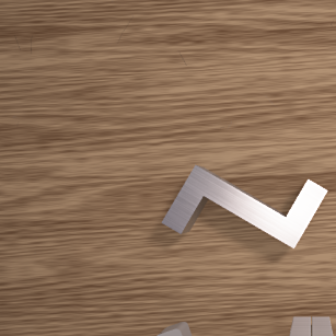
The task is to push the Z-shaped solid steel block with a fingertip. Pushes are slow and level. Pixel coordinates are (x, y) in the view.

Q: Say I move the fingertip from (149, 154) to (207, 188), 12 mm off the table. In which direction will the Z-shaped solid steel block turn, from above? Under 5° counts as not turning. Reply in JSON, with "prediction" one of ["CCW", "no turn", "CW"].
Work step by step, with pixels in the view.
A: In the view, it goes mostly right.
The center of mass is at (246, 206).
The push's line passes through the center of mass.
Pushing right, through the center of mass, slides it with almost no turn.
Answer: {"prediction": "no turn"}
